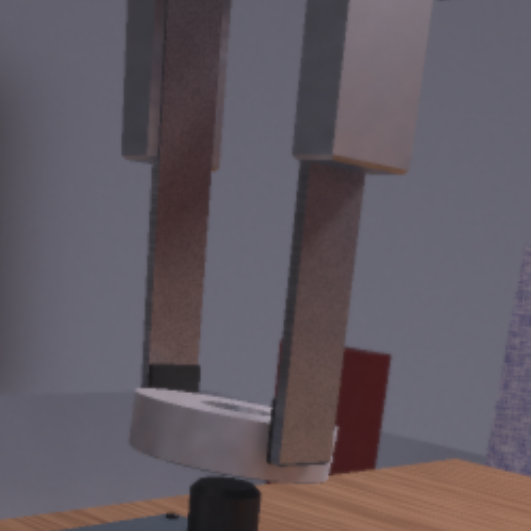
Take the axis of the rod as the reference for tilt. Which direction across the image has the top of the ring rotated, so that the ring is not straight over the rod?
Right

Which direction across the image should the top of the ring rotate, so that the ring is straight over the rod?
Left

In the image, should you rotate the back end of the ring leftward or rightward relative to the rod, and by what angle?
Leftward, 4.5°

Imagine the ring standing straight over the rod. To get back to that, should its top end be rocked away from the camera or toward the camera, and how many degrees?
Toward the camera, 3.4 degrees.

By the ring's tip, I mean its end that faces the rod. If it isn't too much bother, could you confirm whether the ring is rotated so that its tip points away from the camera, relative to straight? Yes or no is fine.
No
